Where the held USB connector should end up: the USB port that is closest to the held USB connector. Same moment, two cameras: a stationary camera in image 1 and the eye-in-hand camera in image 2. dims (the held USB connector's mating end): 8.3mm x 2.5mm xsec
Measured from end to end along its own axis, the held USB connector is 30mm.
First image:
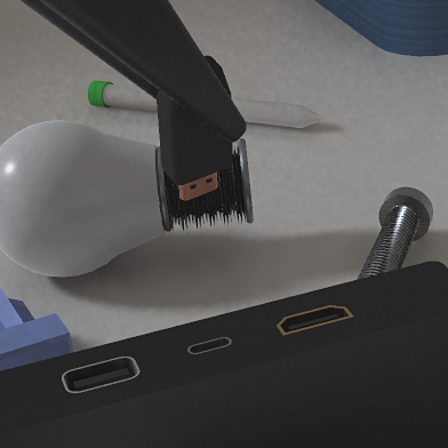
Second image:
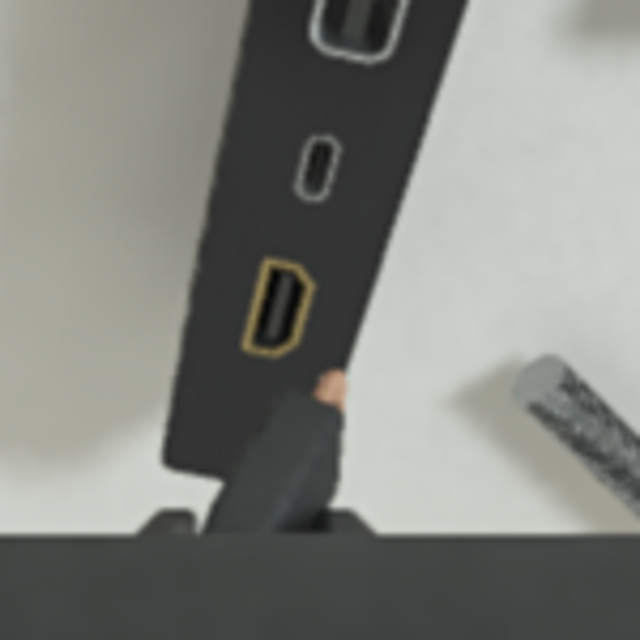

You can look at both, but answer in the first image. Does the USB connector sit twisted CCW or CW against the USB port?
It sits twisted 10° CCW.
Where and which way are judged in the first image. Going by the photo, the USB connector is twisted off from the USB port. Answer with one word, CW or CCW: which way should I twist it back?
CW
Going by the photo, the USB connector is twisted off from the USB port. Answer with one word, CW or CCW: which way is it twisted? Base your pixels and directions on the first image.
CCW
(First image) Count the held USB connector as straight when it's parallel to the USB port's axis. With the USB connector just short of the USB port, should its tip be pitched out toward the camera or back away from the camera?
Out toward the camera
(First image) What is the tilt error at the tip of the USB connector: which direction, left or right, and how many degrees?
Left, 3°
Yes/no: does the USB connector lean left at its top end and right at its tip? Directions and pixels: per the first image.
no
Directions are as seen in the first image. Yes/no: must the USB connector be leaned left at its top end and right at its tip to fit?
yes
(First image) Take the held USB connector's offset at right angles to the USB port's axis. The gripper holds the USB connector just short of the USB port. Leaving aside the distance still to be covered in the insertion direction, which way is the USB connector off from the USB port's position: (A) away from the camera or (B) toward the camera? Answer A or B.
A
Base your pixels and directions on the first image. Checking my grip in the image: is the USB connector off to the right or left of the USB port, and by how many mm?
Right, 1.7 mm
